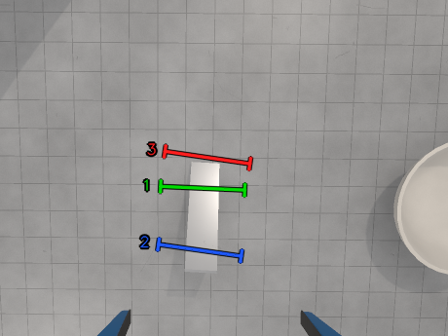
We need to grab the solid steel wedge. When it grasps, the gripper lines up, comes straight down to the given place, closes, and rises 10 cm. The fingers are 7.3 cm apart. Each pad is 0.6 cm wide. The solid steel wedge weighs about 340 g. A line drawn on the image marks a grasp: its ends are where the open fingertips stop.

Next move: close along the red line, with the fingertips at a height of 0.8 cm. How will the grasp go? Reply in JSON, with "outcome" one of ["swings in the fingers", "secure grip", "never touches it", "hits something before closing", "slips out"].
{"outcome": "never touches it"}
